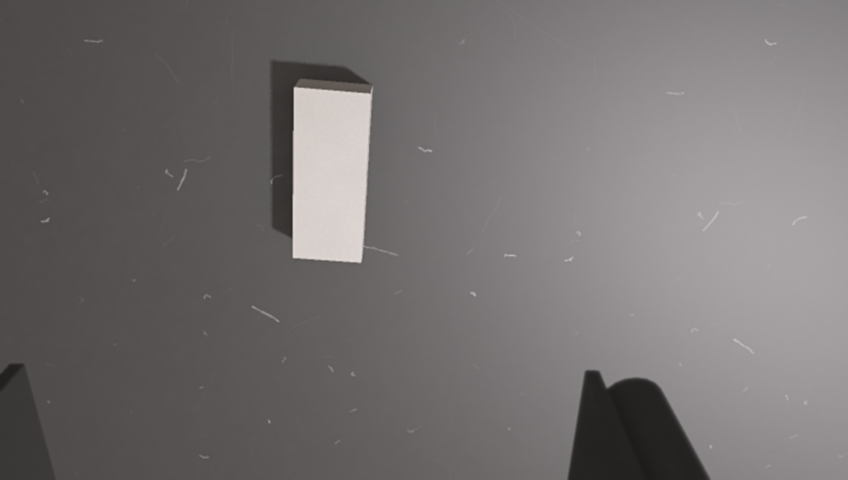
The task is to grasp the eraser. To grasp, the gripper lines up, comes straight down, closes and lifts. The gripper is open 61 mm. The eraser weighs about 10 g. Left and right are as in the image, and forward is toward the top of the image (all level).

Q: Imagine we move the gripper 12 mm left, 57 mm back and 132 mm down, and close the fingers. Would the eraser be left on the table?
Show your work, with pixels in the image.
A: Open fingertips: [245, 294] and [430, 297]
Their height above the table: 5 mm
Way in: clear.
Between the pads: nothing. They close 5 mm to the side of it.
Answer: Yes.
